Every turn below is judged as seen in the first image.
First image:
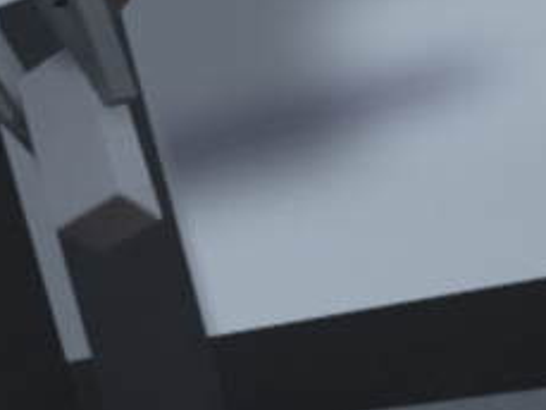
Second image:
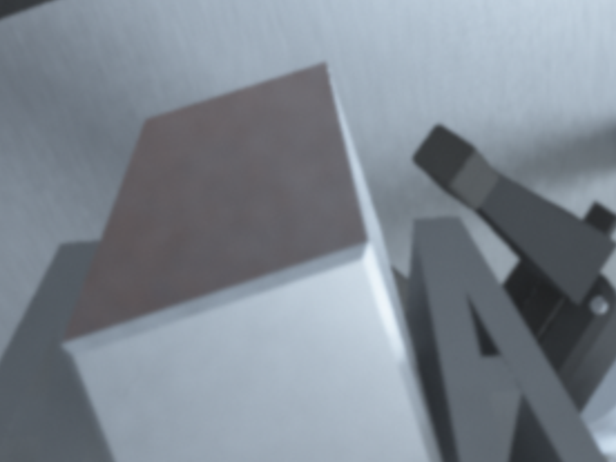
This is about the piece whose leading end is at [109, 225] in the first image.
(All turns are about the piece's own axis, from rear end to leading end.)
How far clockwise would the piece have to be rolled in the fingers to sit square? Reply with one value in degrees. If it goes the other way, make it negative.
-16
